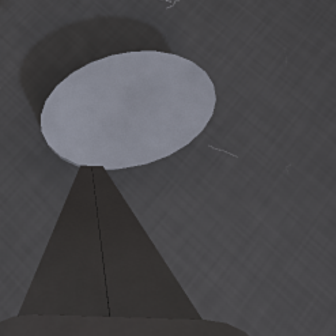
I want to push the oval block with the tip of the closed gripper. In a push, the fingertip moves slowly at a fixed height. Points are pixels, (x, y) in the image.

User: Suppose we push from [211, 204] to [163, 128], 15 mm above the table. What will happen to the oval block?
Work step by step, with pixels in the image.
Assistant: In the image, it goes mostly up.
The center of mass is at [124, 112].
The push's line passes right of the center of mass.
Pushing up, right of the center of mass, turns it counterclockwise.
Answer: It slides, and turns counterclockwise by about 10° (seen from above).
